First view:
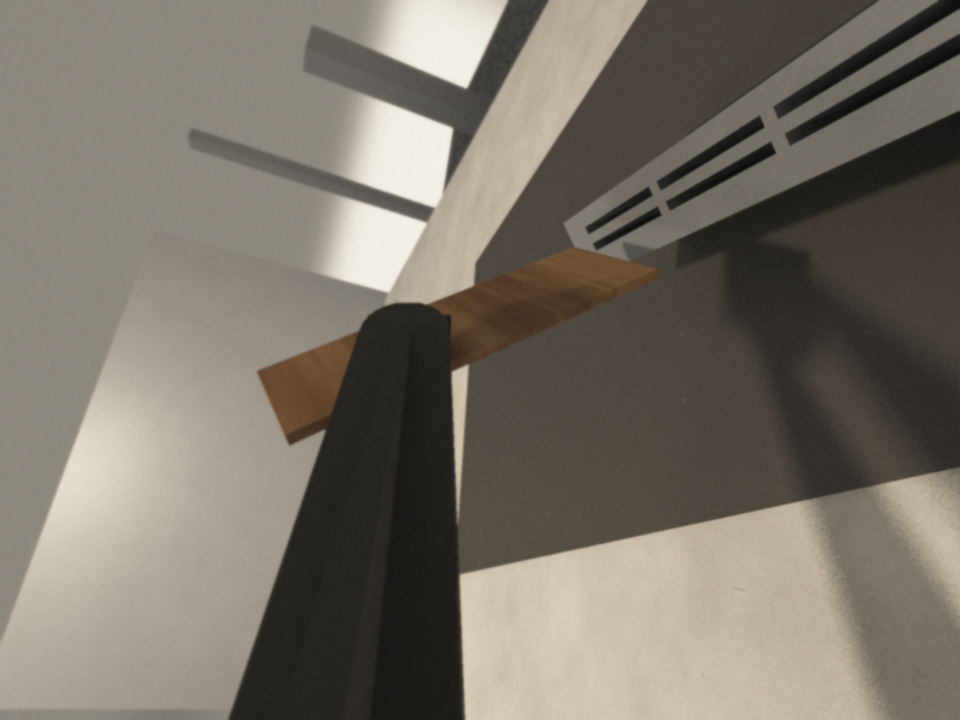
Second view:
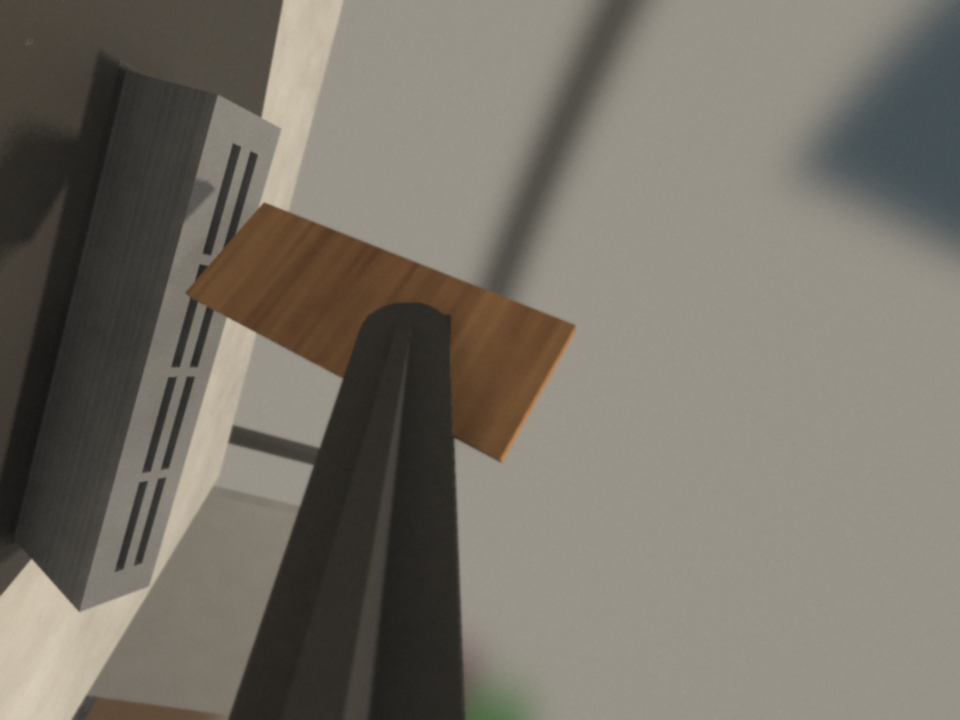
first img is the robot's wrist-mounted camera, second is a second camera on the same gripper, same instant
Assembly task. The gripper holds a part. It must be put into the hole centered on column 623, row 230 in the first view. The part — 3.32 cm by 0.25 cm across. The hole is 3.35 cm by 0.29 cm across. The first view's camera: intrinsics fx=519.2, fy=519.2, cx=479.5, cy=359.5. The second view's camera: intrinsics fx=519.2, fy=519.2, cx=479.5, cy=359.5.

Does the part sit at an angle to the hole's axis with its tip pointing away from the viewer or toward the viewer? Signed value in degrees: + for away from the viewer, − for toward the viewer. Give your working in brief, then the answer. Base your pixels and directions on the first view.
If it were straight, the part would be seen about 52° from end-on
It's seen about 51° from end-on
Its rear end leans 52 - 51 = 1° toward the viewer, so its tip points away from the viewer
=> 1

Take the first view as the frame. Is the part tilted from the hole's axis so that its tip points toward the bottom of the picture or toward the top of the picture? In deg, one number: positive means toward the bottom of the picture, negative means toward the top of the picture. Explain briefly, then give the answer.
Tip at (612, 260)
50 mm back along its center line: (459, 325)
If it were straight, that would be at (462, 334)
The difference has a component of 9.9 px toward the top of the picture
At about 4.08 px/mm, that's 9.9 / 4.08 = 2.4 mm
Its rear end leans asin(2.4 / 50) = 3° that way, so its tip points toward the bottom of the picture
=> 3

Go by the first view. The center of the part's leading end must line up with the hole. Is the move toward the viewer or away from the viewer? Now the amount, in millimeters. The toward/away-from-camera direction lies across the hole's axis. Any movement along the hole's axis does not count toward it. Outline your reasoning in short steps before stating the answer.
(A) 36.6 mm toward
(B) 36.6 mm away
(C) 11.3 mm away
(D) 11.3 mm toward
The first view: tip at (612, 260), hole at (623, 230)
The second view: tip at (228, 248), hole at (221, 200)
Let g be the gap along the axis, d the offset away from the first view's camera, and s the offset downward in the first view
s ≈ 6.6 mm
In the first view it looks 5.8 mm out along the axis: 0.76 g + 0.65 d - 0.02 s = 5.8
In the second view it looks 11.5 mm across the axis (down is positive): -1.0 d + 0.03 s = 11.5
Solving: g = 17.5 mm, d = -11.3 mm
=> C

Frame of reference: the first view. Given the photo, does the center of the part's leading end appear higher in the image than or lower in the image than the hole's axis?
Lower

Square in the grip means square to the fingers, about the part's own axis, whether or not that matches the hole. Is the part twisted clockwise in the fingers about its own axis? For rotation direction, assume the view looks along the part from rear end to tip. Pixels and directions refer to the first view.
No

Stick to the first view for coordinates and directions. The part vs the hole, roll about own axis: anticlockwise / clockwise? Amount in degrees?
Clockwise, 28 degrees

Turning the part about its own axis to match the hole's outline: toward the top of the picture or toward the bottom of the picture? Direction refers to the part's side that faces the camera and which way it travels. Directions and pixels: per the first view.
Up
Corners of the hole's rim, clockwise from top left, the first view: (592, 243), (657, 206), (662, 215), (596, 251)
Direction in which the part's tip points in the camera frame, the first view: [0.85, -0.39, 0.37]
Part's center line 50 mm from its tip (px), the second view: (367, 312)
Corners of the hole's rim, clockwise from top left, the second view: (232, 143), (241, 146), (210, 255), (202, 253)
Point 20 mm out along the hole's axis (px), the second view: (266, 218)
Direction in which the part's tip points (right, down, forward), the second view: [-0.85, -0.39, 0.37]
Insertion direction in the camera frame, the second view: [-0.83, -0.37, 0.41]
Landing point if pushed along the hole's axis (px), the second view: (190, 231)
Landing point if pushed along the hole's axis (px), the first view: (656, 239)

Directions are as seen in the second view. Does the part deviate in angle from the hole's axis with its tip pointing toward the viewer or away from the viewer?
Toward
